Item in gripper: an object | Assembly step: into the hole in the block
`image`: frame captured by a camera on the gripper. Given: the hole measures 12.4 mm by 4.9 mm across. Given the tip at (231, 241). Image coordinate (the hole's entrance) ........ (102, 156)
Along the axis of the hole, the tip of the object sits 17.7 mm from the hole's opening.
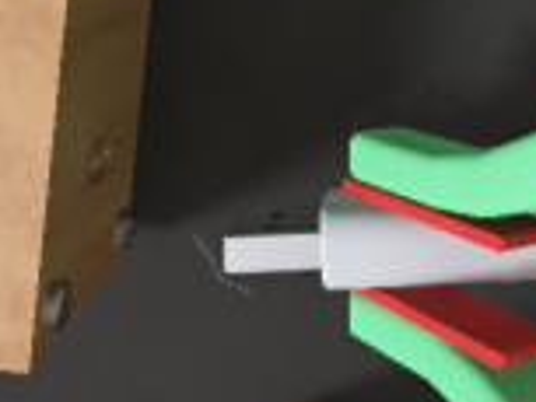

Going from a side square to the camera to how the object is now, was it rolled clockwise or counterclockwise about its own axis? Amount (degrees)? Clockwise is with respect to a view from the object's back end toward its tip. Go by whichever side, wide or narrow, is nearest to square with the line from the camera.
16 deg counterclockwise
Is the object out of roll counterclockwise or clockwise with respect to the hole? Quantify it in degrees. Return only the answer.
0 deg
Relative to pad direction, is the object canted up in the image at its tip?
no
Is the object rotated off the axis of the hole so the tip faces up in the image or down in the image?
down
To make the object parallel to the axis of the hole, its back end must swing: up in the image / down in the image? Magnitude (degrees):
9 deg down
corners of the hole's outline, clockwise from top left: (90, 147), (116, 128), (113, 164), (86, 187)
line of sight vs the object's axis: 80 deg
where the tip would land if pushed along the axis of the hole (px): (93, 225)
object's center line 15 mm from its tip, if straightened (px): (349, 254)
